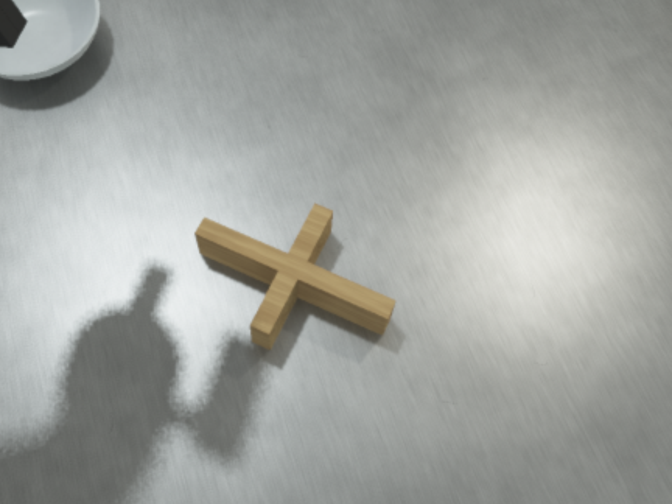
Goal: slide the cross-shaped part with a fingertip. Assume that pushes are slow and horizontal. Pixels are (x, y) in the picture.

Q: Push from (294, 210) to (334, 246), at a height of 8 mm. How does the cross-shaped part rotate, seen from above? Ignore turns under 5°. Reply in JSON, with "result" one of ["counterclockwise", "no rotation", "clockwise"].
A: {"result": "clockwise"}
